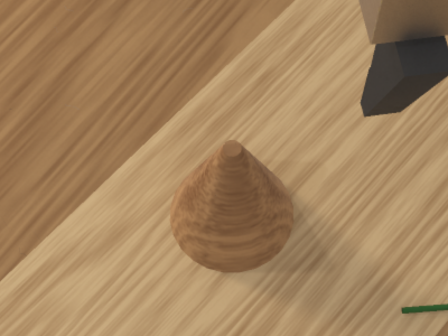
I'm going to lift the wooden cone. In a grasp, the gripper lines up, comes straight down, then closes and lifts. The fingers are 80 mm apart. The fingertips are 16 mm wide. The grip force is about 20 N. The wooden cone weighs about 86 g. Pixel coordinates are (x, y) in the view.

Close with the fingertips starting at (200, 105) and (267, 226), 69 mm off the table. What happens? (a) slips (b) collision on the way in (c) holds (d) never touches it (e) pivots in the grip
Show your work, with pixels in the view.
Way in: clear.
The fingers overlap it by 17 mm from their tips.
Width at the pads: 22 mm
Once gripped, the pads press on it about 20° from head-on.
Weight: about 86 g
Center of mass: (232, 197), 0 mm horizontally from the middle of where it's gripped
The pads can hold that.
Answer: c
